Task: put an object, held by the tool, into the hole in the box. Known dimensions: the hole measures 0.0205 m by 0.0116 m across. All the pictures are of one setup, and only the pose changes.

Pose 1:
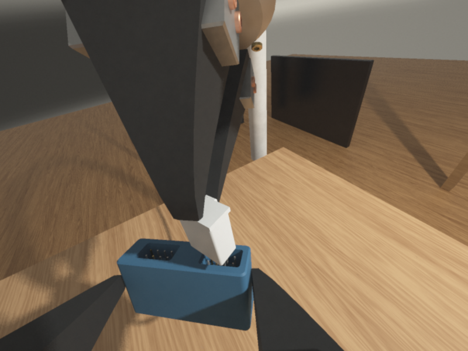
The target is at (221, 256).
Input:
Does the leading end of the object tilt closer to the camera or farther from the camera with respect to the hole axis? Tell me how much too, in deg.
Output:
14 degrees farther
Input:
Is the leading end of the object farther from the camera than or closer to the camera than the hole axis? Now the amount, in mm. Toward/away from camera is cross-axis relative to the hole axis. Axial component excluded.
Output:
2.3 mm closer
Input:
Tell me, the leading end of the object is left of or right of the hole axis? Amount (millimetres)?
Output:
3.2 mm left
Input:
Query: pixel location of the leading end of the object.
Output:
(212, 246)
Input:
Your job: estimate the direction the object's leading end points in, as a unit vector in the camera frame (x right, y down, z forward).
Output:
[0.14, 0.81, 0.58]

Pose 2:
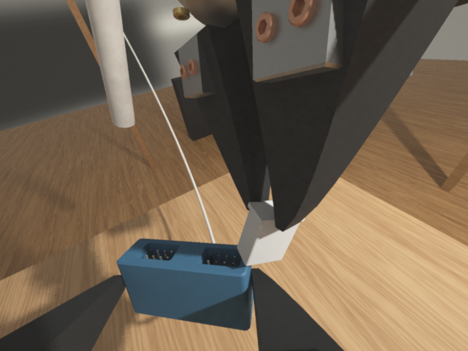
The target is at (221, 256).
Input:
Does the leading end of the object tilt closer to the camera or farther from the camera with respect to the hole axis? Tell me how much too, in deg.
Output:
7 degrees farther
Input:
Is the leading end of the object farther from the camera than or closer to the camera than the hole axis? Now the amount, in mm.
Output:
4.1 mm closer
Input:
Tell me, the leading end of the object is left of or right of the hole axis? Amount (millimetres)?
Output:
18.4 mm right
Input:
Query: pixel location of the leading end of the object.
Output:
(259, 253)
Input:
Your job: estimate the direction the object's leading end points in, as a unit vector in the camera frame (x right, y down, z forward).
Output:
[-0.24, 0.87, 0.43]
